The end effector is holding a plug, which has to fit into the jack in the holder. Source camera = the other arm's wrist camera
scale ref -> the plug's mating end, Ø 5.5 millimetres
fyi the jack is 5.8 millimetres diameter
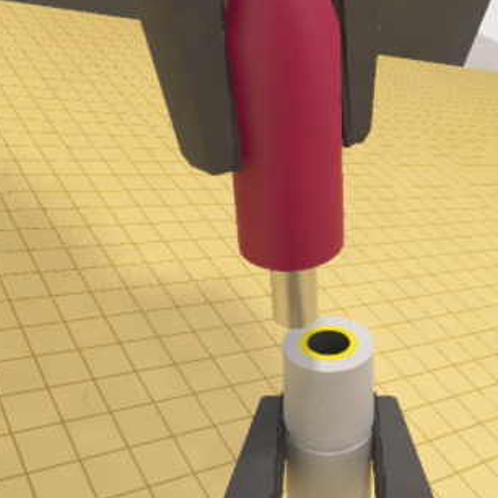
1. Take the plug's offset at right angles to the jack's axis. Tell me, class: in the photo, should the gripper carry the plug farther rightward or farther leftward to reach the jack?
It should carry it farther rightward.
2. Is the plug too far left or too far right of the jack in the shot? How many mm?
Left, 4 mm
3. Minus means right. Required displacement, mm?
-4 mm
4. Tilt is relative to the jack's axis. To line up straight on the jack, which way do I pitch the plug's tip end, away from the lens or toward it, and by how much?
Toward the lens, 5°
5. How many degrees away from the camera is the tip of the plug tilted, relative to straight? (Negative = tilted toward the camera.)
5°
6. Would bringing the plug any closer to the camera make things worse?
Yes
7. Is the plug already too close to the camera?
Yes
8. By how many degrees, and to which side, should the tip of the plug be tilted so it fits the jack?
2° to the left
